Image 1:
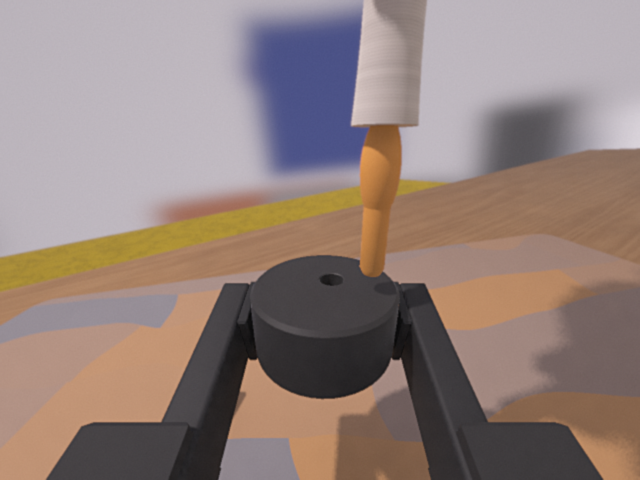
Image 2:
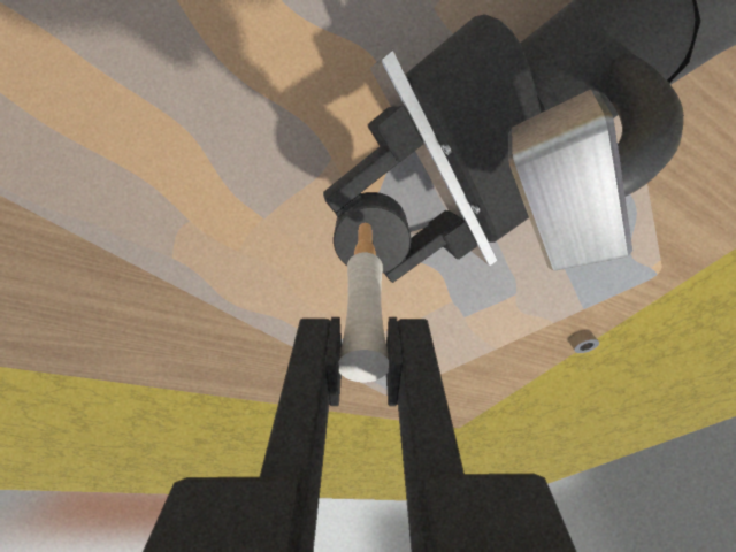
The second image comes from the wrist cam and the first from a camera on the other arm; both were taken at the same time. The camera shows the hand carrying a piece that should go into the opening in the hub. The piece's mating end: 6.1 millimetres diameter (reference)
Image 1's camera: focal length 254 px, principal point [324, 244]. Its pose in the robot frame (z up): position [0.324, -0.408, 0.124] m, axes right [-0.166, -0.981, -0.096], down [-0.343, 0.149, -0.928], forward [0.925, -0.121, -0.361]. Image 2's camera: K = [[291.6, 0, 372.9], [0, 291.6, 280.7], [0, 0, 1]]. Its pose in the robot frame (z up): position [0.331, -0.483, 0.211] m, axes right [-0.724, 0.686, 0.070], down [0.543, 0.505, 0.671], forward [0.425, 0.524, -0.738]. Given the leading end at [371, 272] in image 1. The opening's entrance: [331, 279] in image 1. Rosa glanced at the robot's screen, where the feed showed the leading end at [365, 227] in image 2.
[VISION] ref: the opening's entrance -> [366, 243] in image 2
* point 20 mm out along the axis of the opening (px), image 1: [333, 209]
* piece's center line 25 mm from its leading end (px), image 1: [380, 169]
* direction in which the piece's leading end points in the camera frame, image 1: [-0.01, 0.93, 0.37]
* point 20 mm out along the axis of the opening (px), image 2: [366, 265]
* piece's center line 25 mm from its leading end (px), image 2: [364, 255]
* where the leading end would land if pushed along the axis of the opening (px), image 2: [365, 222]
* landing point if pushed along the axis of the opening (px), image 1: [369, 291]
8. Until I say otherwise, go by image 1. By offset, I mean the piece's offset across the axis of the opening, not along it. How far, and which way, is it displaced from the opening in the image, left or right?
10.5 mm right
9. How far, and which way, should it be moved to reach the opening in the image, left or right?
10.5 mm left
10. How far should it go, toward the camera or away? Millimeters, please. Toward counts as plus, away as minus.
-5.1 mm
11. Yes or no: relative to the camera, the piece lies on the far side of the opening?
No
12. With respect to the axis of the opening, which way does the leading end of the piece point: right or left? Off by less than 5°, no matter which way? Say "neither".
neither
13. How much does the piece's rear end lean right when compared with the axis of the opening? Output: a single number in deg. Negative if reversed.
0
